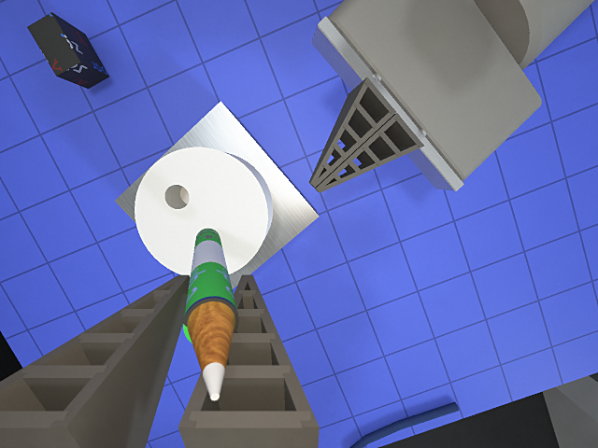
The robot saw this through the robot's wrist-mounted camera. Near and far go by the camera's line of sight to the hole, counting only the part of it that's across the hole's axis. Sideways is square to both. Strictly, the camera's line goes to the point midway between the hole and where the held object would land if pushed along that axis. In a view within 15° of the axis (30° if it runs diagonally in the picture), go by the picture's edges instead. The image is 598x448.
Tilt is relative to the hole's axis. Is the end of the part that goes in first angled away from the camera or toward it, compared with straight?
away
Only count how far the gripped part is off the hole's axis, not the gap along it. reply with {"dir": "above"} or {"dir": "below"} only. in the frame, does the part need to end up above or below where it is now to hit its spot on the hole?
{"dir": "above"}
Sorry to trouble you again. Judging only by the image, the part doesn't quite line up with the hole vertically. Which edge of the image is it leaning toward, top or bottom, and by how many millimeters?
Bottom, 27 mm
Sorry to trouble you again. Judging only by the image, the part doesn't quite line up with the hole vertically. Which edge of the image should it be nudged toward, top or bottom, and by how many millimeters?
Top, 27 mm
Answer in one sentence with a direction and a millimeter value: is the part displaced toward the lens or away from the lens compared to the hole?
It is displaced 10 mm toward the lens.
